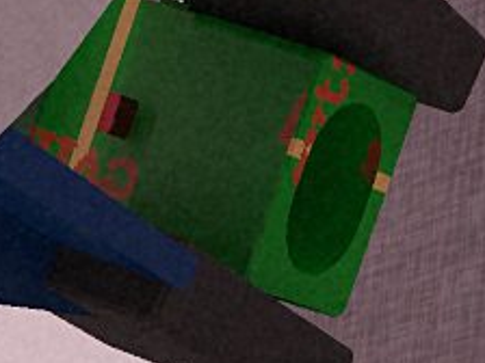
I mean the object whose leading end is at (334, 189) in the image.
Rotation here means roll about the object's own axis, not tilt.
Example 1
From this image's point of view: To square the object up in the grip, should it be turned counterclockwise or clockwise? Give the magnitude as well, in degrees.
Clockwise, 8.7°
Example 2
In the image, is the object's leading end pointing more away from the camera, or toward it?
Toward
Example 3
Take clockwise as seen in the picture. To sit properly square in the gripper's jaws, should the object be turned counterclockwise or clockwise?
Clockwise
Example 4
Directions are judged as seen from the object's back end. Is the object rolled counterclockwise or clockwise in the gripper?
Clockwise
